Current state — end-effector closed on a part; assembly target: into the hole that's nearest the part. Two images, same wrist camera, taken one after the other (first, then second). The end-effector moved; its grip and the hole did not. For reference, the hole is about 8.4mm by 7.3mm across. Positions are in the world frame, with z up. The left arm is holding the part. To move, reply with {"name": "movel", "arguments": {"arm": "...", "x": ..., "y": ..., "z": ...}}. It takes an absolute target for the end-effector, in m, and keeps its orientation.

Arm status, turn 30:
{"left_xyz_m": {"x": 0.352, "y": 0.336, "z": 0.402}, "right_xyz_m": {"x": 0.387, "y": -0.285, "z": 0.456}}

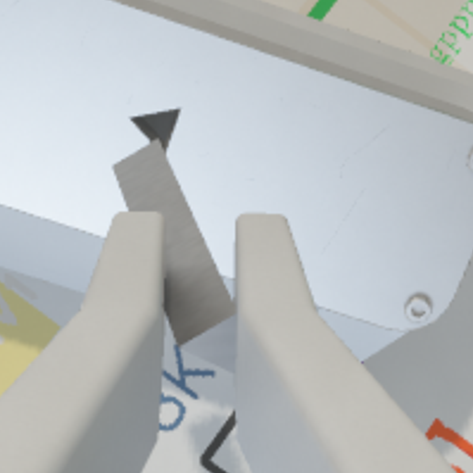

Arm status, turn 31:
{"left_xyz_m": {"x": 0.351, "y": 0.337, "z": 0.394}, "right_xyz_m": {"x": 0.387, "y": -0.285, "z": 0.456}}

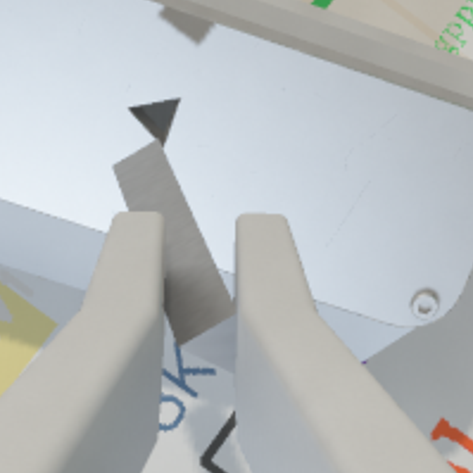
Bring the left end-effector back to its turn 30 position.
{"name": "movel", "arguments": {"arm": "left", "x": 0.352, "y": 0.336, "z": 0.402}}
